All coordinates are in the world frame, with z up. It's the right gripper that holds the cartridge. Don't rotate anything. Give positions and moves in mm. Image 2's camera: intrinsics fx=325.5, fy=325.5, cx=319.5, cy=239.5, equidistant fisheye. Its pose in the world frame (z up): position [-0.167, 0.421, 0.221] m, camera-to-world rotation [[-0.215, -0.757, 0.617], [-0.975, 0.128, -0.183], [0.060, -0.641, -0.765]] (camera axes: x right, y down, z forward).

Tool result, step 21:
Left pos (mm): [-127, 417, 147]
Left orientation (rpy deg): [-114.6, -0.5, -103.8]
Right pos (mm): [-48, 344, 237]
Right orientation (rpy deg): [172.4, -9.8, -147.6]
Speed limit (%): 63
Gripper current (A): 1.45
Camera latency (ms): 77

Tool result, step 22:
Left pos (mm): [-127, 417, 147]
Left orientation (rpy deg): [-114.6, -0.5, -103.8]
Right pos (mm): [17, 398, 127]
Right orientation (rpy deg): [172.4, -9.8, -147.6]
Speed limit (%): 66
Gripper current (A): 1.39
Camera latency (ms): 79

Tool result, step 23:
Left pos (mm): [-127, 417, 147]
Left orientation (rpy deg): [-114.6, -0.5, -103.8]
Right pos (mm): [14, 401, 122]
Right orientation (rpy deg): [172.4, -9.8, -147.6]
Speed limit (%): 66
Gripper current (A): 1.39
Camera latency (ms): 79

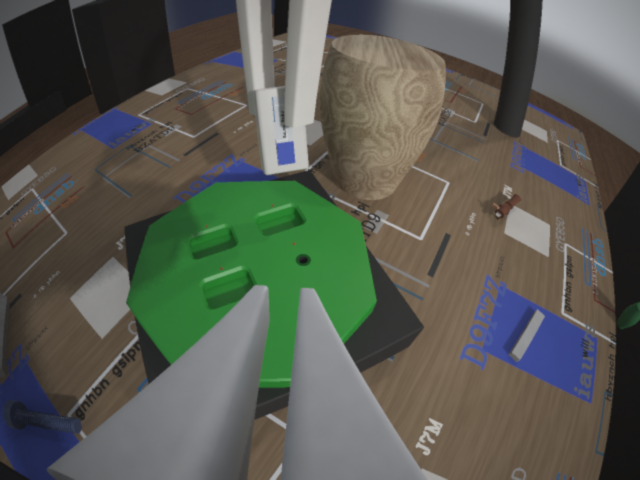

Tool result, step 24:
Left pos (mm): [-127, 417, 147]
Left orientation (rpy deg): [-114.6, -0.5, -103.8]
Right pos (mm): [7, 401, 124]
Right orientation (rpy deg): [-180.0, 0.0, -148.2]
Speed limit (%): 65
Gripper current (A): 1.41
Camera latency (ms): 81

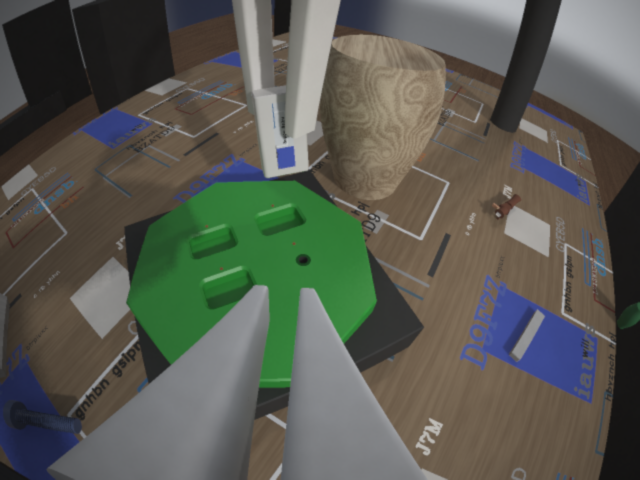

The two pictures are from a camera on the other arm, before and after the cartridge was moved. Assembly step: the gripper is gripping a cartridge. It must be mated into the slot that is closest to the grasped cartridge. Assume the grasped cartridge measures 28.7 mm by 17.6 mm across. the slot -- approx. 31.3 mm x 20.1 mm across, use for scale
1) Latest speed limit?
65%
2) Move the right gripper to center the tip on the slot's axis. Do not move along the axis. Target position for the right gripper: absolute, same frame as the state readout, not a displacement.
[0, 406, 124]
